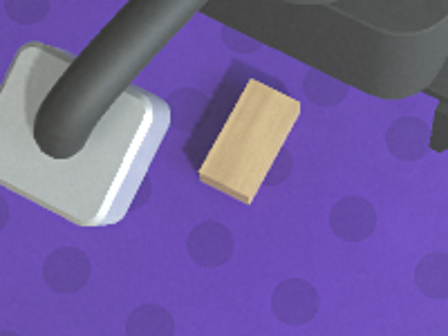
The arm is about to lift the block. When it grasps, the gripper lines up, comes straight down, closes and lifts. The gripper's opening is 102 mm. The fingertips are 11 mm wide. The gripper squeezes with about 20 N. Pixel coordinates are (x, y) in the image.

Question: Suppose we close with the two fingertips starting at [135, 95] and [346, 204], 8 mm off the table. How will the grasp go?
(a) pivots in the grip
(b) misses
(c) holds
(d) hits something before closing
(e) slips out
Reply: c
